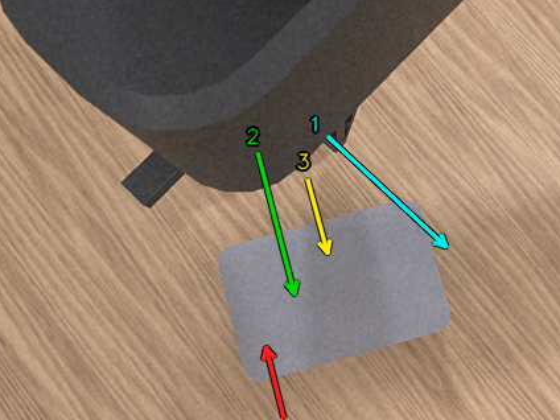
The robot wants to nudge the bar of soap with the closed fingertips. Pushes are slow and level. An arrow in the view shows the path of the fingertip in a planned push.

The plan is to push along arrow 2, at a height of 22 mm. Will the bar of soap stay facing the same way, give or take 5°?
No.
